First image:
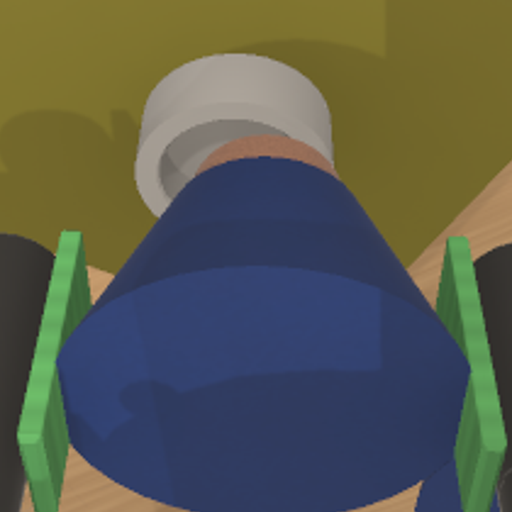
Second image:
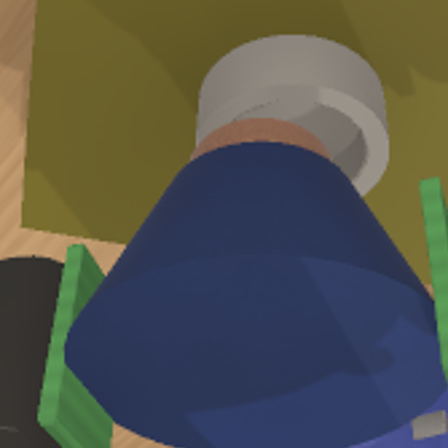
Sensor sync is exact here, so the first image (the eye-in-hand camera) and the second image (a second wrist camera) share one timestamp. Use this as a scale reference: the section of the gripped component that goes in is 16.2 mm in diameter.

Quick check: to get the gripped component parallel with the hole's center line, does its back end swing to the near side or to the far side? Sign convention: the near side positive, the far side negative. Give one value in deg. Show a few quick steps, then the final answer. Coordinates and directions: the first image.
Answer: If it were straight, the gripped component would be seen about 46° from end-on
It's seen about 45° from end-on
Its back end leans 46 - 45 = 1° to the near side, so its tip points to the far side
So: -1

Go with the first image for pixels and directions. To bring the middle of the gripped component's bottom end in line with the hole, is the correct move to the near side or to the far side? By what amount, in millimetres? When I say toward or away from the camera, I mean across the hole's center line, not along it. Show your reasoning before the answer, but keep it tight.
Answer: The first image: tip at [266, 187], hole at [234, 177]
The second image: tip at [261, 166], hole at [292, 155]
Let g be the gap along the axis, d the offset away from the first image's camera, and s the offset to the right in the first image
s ≈ 3.5 mm
In the first image it looks 0.9 mm out along the axis: 0.71 g + 0.7 d - 0.02 s = 0.9
In the second image it looks 1.2 mm out along the axis: 0.73 g - 0.67 d + 0.17 s = 1.2
Solving: g = 1.1 mm, d = 0.3 mm
So: 0.3 mm to the near side

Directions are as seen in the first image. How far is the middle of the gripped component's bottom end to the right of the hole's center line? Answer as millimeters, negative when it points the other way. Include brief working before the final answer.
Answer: Tip at [266, 187], hole at [234, 177]
Gap along the axis ≈ 1.1 mm
Pushed straight in, it lands at [266, 179]
Its miss has a component of 32.3 px right
Scale that way ≈ 9.11 px/mm
Offset = 32.3 / 9.11 = 3.5 mm
So: 3.5

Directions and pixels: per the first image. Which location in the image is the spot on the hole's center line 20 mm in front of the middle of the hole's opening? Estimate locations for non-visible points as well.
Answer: [228, 330]

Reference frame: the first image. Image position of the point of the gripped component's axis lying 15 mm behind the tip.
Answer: [264, 298]

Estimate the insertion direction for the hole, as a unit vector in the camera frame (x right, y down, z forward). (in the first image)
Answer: [0.01, -0.58, 0.82]

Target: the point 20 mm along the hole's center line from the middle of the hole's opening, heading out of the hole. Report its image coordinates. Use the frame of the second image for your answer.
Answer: [294, 301]

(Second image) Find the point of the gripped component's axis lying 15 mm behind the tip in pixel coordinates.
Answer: [261, 274]

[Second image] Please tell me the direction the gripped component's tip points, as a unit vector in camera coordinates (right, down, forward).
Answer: [0.00, -0.60, 0.80]

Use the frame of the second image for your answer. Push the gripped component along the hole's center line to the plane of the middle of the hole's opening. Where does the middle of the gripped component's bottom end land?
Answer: [261, 159]

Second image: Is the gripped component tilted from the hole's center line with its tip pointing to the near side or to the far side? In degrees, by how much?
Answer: 0°

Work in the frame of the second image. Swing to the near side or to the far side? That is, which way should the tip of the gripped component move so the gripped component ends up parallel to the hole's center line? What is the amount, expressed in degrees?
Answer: 0°
